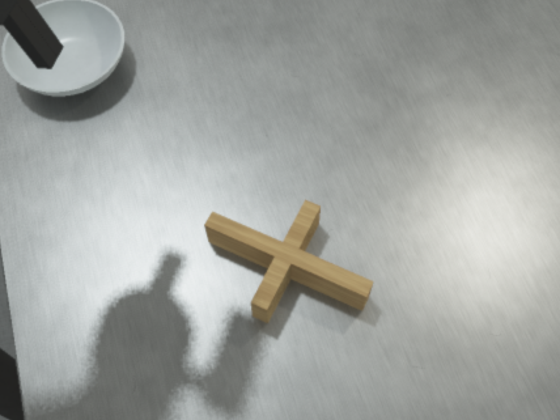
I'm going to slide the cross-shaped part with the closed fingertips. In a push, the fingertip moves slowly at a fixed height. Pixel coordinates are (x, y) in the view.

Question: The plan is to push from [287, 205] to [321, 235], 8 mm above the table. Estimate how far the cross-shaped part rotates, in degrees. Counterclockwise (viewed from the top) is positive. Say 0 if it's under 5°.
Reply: -24
